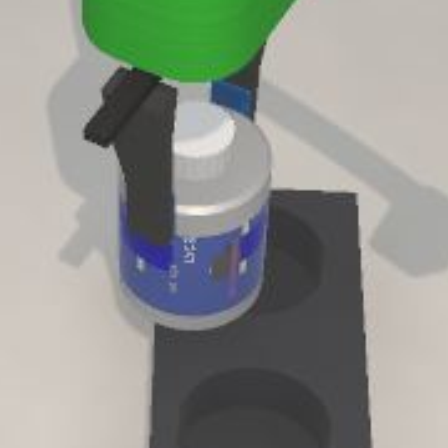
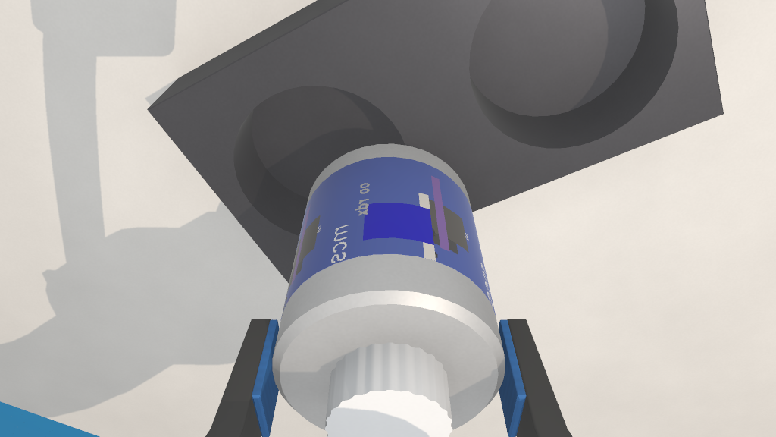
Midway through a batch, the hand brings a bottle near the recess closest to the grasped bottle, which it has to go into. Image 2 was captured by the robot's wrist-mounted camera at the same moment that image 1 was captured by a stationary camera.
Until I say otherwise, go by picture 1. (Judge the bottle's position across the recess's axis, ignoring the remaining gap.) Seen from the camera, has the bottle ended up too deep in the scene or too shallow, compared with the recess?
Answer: Too shallow

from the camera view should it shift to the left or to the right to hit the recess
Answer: to the right

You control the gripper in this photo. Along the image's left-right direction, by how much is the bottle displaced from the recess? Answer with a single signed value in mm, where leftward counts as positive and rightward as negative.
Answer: +22.8 mm
